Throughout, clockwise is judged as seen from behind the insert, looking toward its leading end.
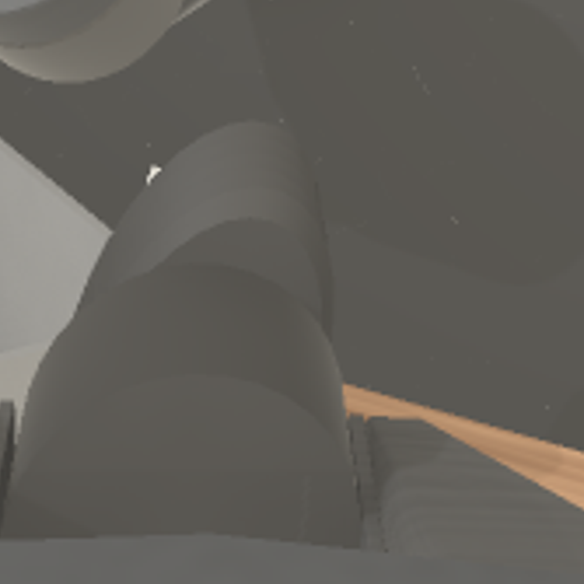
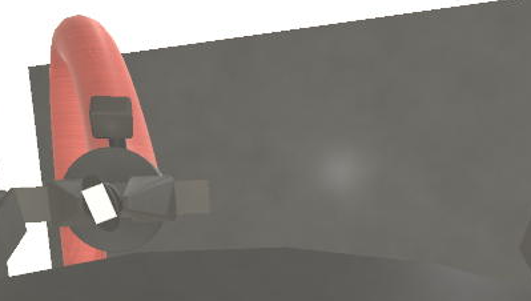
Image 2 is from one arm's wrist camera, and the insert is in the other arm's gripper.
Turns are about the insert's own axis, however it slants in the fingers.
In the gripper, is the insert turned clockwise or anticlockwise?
Clockwise
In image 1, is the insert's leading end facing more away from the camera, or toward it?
Away
